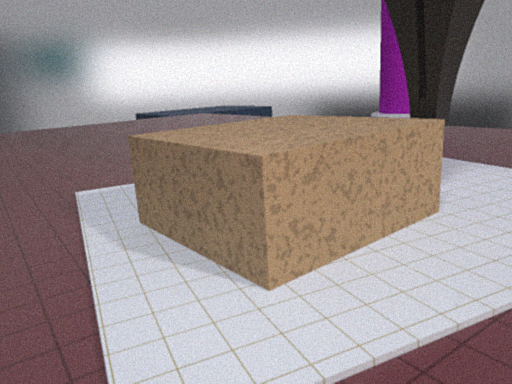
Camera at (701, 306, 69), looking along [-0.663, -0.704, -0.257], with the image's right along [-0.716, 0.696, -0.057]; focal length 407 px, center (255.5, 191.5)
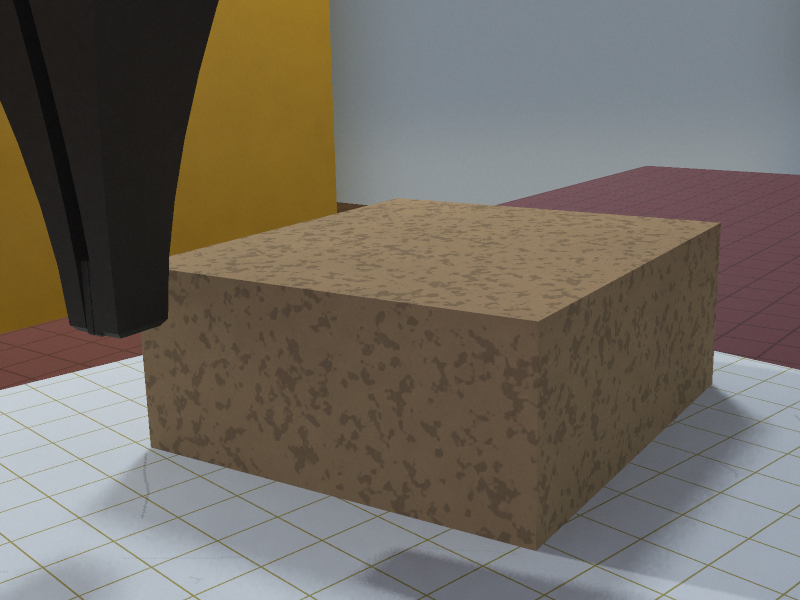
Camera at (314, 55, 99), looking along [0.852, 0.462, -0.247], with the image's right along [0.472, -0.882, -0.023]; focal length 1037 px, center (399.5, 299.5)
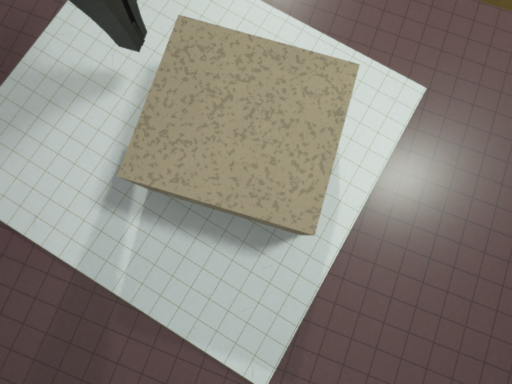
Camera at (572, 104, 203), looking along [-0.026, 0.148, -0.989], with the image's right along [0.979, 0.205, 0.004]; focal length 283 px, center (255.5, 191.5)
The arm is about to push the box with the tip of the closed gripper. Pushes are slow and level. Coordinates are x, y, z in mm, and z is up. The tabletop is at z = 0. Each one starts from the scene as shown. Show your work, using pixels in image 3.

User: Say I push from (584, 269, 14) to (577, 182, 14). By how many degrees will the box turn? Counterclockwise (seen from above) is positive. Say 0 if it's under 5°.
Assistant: Center of mass: (243, 132)
Path: (315, 20) to (284, 127)
Looking along the push, its line passes 24 mm left of the center of mass.
Pushing on the left turns it clockwise.
Answer: -14

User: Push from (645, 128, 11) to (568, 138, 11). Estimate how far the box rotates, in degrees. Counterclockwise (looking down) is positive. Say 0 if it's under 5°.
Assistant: Center of mass: (243, 132)
Path: (367, 222) to (259, 184)
Looking along the push, its line passes 28 mm left of the center of mass.
Pushing on the left turns it clockwise.
Answer: -13

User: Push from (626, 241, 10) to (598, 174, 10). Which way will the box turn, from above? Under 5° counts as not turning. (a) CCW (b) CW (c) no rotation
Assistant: Center of mass: (243, 132)
Path: (364, 67) to (310, 144)
Looking along the push, its line passes 40 mm left of the center of mass.
Pushing on the left turns it clockwise.
Answer: b

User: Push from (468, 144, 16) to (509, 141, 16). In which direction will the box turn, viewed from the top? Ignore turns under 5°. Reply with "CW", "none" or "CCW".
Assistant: Center of mass: (243, 132)
Path: (118, 145) to (175, 162)
Looking along the push, its line passes 31 mm right of the center of mass.
Pushing on the right turns it counterclockwise.
Answer: CCW

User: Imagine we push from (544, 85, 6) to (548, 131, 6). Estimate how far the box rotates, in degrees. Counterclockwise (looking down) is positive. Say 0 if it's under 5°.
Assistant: Center of mass: (243, 132)
Path: (209, 253) to (229, 189)
The line of the push goes through the center of mass.
That leaves almost no lever to turn it.
Answer: 0

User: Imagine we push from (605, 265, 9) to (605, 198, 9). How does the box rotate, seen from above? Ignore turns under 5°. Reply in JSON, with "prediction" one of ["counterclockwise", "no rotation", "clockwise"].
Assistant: Center of mass: (243, 132)
Path: (340, 34) to (325, 117)
Looking along the push, its line passes 54 mm left of the center of mass.
Pushing on the left turns it clockwise.
Answer: {"prediction": "clockwise"}
